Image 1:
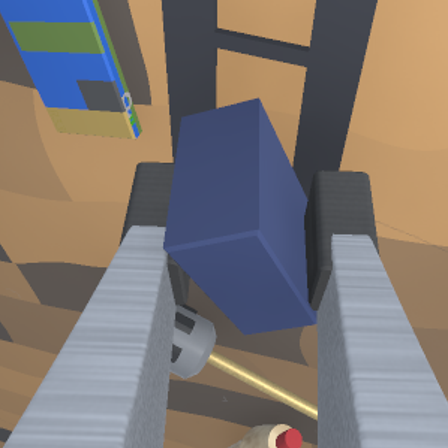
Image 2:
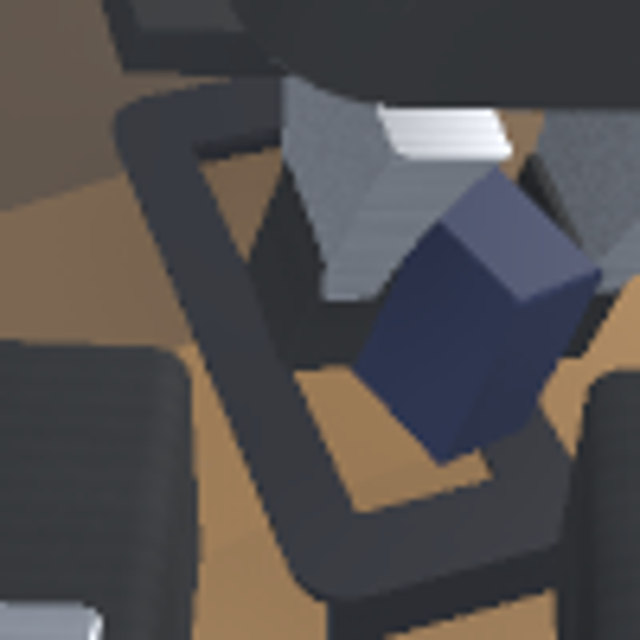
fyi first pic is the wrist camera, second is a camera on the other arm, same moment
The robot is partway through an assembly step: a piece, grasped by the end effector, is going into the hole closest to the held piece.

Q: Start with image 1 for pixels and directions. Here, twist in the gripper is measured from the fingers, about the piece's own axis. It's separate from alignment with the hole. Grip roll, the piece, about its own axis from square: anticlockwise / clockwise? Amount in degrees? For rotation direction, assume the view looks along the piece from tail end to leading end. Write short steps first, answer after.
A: Across its leading end, its midline runs from (219, 169) to (284, 154)
Square in the fingers, that would run from (217, 161) to (285, 163)
So it's rolled about 22° anticlockwise
=> Anticlockwise, 22°

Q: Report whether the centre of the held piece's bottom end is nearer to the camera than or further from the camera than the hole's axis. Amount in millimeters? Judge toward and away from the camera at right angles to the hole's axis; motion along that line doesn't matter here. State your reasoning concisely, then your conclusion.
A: Image 1: leading end at (251, 162), hole at (254, 131)
Image 2: leading end at (396, 359), hole at (379, 395)
Let g be the gap along the axis, d the offset away from image 1's camera, and s the offset to the right in image 1
s ≈ 2.2 mm
In image 1 it looks 6.0 mm out along the axis: 0.68 g + 0.74 d - 0.01 s = 6.0
In image 2 it looks 4.5 mm out along the axis: 0.71 g - 0.71 d + 0.04 s = 4.5
Solving: g = 7.5 mm, d = 1.3 mm
=> Further, 1.3 mm

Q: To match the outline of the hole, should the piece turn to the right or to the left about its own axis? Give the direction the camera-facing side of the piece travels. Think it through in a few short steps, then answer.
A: Across its leading end, its midline runs from (219, 169) to (284, 154)
Matched to the hole, that would run from (217, 161) to (285, 163)
So it's rolled about 22° to the left
=> Right

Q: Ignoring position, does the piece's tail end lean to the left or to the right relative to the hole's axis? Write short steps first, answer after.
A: Leading end at (251, 162)
20 mm back along its center line: (250, 247)
If it were straight, that would be at (217, 236)
The difference has a component of 34.5 px to the right
At about 5.65 px/mm, that's 34.5 / 5.65 = 6.1 mm
Its tail end leans asin(6.1 / 20) = 18° that way, so its leading end points to the left
=> Right
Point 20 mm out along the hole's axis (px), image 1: (222, 197)
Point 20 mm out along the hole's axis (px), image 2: (378, 280)
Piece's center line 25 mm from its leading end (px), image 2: (460, 216)
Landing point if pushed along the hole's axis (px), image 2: (396, 401)
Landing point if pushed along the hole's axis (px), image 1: (261, 139)
